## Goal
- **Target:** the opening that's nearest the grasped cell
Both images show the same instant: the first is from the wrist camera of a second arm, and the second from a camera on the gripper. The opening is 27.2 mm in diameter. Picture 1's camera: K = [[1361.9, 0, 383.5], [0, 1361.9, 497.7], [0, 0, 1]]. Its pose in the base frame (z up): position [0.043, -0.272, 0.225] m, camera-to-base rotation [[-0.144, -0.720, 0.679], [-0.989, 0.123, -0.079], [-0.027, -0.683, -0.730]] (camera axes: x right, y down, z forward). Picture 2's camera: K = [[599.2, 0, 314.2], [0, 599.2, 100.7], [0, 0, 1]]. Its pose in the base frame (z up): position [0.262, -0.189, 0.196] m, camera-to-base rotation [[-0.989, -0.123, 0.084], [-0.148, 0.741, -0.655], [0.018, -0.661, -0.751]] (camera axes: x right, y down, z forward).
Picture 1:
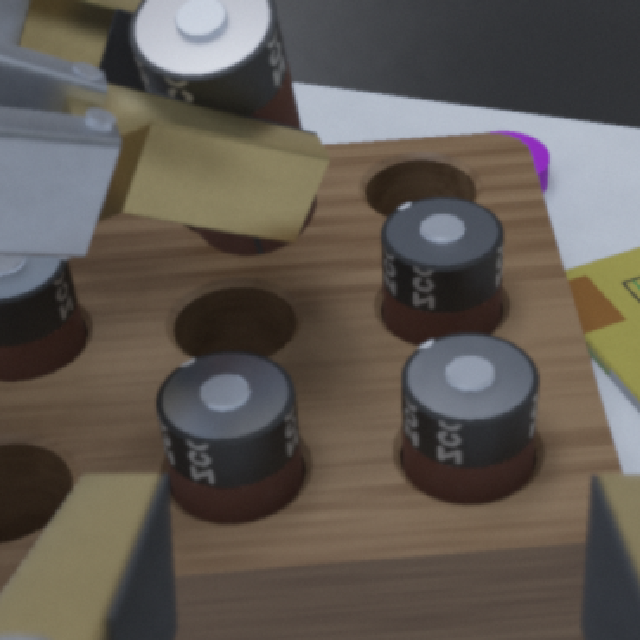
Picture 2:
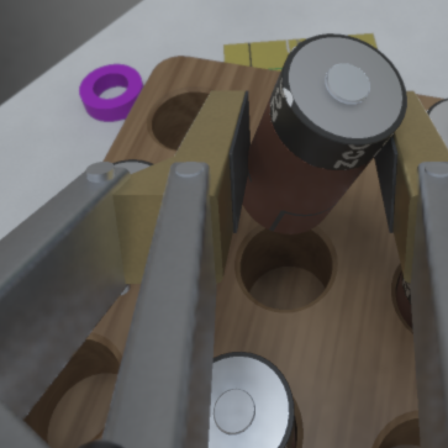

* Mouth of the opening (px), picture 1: (234, 320)
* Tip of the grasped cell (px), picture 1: (254, 205)
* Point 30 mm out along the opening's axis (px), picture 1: (218, 205)
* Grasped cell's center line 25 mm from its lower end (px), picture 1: (230, 121)
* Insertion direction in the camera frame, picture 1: [0.03, 0.68, 0.73]
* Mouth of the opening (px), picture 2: (286, 262)
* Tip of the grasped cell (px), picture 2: (286, 187)
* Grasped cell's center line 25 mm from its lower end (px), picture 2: (312, 143)
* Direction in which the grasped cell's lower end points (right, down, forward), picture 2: [-0.28, 0.52, 0.81]
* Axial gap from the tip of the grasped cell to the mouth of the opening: 28 mm
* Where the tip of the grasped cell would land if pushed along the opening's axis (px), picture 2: (287, 239)
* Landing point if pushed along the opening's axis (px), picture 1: (266, 313)
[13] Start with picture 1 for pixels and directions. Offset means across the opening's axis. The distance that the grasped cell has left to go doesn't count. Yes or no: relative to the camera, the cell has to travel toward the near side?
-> Yes
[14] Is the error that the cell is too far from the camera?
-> Yes
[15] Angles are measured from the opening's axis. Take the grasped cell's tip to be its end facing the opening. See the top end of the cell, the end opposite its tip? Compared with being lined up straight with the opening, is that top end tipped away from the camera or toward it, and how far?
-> Toward the camera, 16 degrees.
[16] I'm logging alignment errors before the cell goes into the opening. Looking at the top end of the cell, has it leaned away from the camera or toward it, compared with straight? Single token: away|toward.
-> toward
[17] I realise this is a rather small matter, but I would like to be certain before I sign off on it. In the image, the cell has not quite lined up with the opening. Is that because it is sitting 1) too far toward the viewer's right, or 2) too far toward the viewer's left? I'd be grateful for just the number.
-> 1
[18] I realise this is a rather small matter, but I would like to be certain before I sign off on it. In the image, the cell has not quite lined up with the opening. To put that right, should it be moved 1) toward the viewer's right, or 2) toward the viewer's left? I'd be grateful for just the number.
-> 2
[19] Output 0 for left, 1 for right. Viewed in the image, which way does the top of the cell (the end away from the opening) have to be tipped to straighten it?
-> 1
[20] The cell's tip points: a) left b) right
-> b
